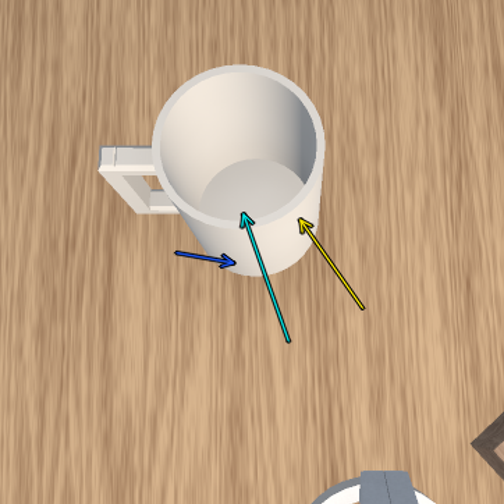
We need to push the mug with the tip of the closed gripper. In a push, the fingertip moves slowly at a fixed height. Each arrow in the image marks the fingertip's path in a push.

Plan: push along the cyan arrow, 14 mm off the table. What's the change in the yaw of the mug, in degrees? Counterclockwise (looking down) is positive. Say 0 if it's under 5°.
0
